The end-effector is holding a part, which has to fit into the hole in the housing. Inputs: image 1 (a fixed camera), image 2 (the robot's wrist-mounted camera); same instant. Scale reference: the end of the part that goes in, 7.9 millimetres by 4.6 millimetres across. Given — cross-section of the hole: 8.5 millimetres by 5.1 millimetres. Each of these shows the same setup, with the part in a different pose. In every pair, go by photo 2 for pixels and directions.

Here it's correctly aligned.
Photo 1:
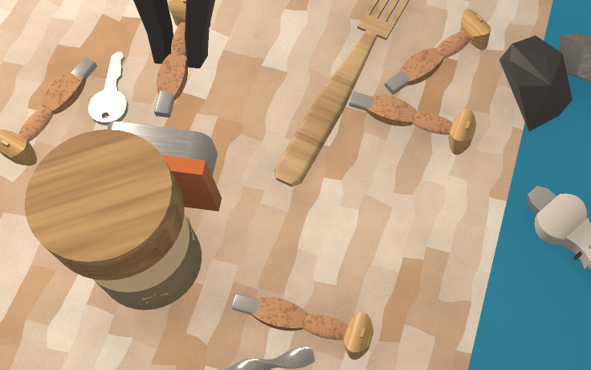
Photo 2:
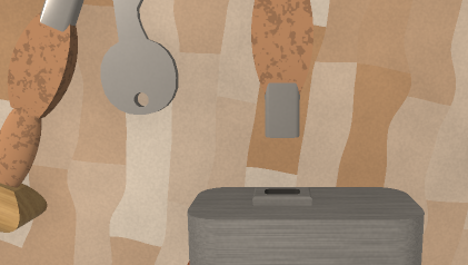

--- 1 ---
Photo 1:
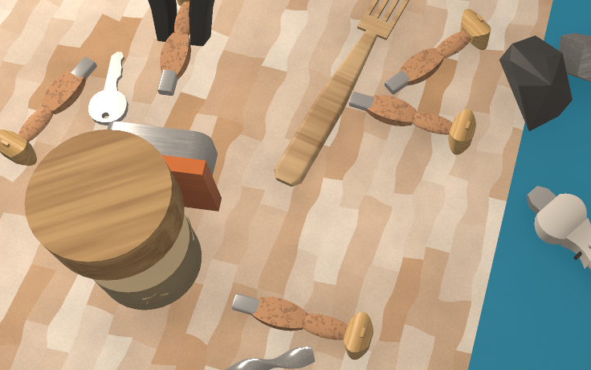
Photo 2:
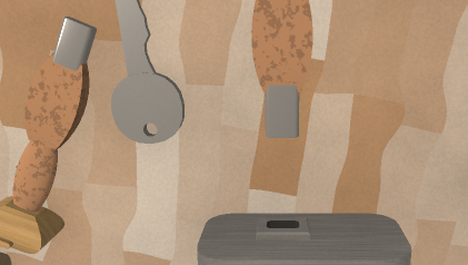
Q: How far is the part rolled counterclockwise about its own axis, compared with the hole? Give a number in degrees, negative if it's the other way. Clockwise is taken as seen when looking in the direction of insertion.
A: 0
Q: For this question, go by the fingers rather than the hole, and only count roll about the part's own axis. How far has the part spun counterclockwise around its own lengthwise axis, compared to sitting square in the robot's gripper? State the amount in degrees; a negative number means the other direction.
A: 0
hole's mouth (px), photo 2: [282, 224]

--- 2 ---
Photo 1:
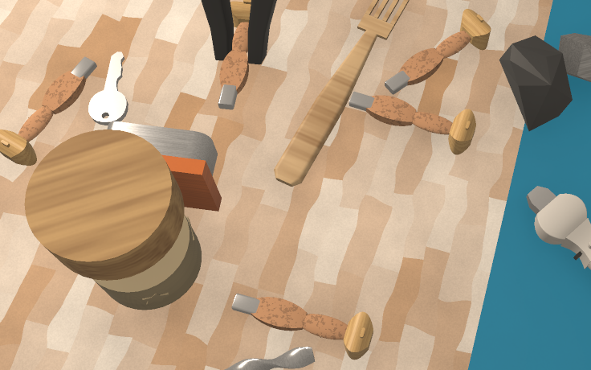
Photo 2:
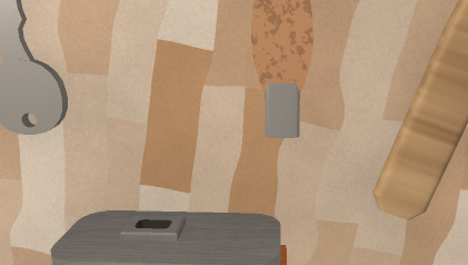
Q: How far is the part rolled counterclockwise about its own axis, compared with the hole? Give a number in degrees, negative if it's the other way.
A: 0
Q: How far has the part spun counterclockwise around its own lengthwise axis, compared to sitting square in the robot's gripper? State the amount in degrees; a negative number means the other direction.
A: 0
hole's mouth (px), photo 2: [153, 224]

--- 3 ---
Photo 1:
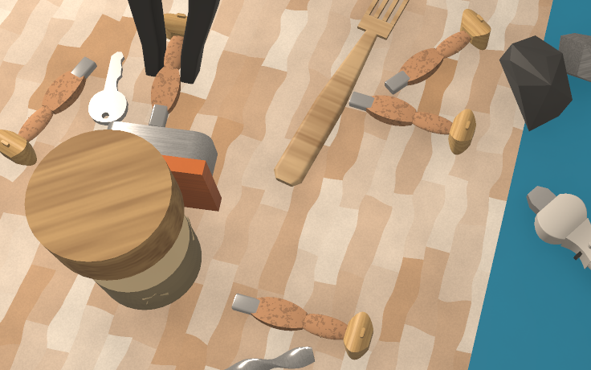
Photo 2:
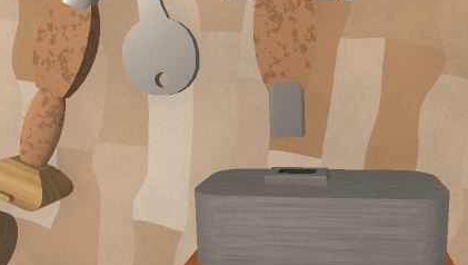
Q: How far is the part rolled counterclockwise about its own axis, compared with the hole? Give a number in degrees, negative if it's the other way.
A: +7
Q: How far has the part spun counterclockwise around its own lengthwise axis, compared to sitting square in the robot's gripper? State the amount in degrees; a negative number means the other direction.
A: 0
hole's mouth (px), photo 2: [297, 171]

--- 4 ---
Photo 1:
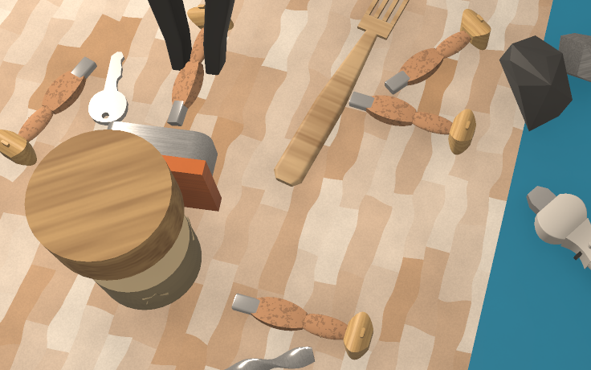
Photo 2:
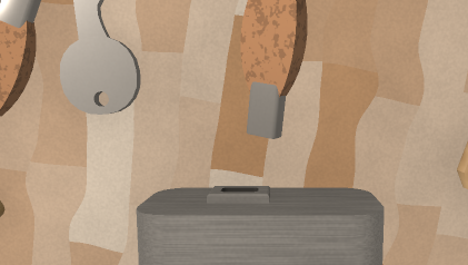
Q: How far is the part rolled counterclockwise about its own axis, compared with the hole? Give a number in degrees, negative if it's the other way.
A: -26
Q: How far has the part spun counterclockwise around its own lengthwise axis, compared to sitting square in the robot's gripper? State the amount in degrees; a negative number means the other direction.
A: -27
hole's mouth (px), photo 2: [239, 189]
